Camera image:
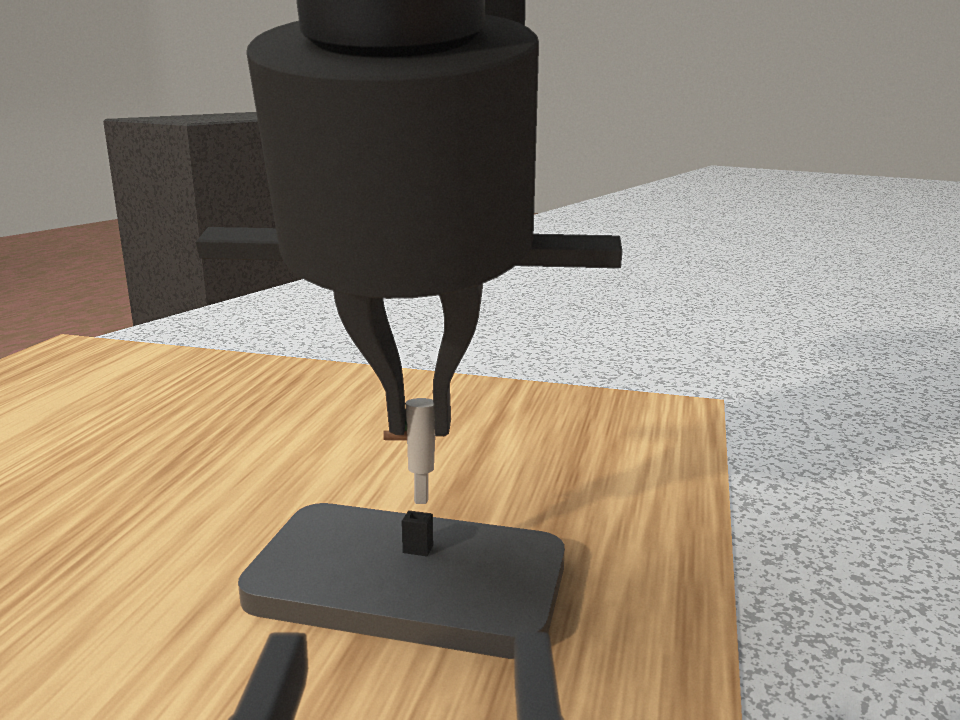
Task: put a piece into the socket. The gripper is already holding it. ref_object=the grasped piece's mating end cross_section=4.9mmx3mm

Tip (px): (421, 501)
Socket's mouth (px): (417, 516)
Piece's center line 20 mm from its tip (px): (421, 446)
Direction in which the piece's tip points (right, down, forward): [-0.02, 0.96, 0.27]
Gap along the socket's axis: 6 mm
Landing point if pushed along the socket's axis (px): (421, 516)

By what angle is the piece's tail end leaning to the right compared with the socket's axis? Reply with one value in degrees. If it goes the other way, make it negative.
1

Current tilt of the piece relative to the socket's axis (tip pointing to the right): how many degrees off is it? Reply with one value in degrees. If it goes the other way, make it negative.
-1

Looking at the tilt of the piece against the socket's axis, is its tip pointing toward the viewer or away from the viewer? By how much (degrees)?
Toward, 4°

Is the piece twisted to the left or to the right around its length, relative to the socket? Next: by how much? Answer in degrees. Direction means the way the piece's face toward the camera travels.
Hard to tell from this view: somewhere between 5° left and 26° right. A closer look or another angle would help.

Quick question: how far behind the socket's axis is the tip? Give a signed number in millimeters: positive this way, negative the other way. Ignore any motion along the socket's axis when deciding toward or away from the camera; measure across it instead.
-1

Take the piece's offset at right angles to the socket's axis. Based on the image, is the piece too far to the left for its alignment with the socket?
No

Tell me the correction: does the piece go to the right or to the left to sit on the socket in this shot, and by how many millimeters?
To the left, 1 millimeter
